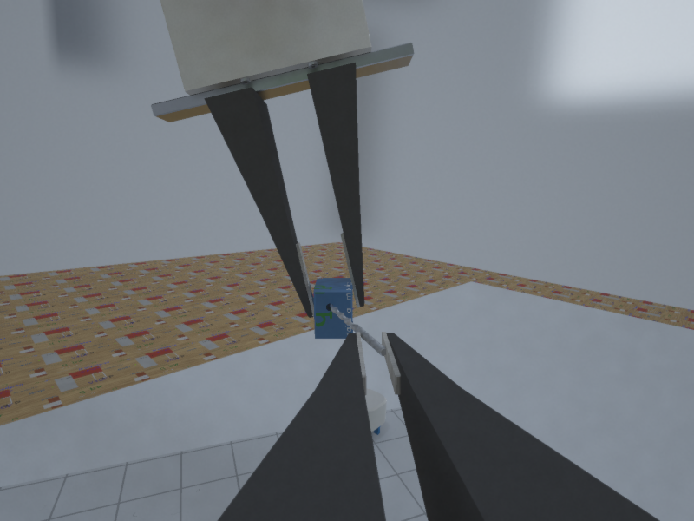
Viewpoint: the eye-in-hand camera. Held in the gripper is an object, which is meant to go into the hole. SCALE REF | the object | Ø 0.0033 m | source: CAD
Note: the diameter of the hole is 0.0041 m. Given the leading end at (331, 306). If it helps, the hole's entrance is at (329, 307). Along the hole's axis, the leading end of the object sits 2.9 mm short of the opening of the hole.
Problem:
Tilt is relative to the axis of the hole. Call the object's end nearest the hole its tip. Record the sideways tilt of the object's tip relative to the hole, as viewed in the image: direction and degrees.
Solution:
Left, 22.5°

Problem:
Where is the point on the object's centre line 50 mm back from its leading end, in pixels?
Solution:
(375, 345)

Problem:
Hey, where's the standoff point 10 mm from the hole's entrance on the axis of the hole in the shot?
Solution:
(328, 313)

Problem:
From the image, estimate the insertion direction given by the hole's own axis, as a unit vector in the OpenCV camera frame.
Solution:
[0.00, -0.20, 0.98]

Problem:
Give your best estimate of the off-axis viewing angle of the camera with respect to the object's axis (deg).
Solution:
27.4°

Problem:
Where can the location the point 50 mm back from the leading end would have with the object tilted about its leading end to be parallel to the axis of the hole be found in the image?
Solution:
(326, 348)

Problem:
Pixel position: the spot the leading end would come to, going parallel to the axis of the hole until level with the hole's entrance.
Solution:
(331, 304)
